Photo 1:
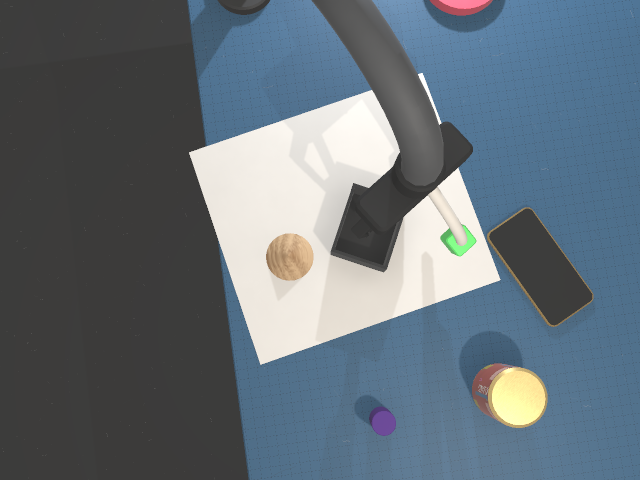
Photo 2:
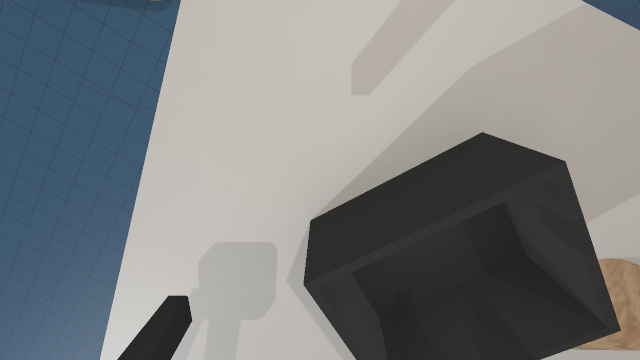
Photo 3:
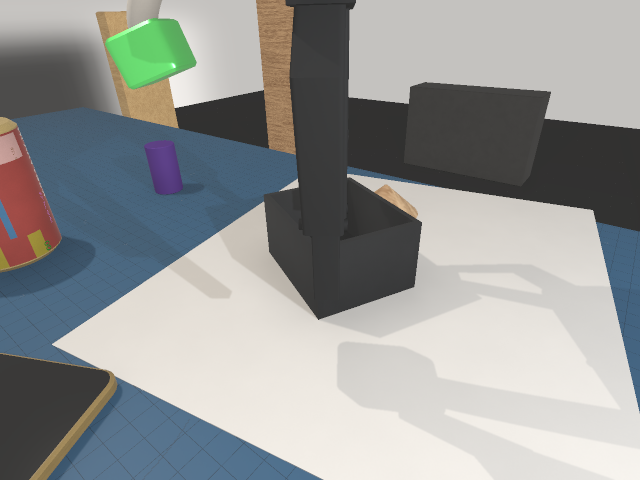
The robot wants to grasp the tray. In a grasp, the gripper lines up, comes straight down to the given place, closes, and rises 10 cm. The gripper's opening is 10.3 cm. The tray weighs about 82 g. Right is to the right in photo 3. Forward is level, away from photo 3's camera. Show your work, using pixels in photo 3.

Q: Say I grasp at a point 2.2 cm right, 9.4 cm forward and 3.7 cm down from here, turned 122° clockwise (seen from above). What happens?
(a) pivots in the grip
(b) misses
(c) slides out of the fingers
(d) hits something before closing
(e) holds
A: Open fingertips: [306, 208] and [409, 237]
Their height above the table: 2.0 cm
Way in: clear.
The fingers overlap it by 3.3 cm from their tips.
They meet a corner or a slope.
That's too steep for friction to hold.
Answer: c
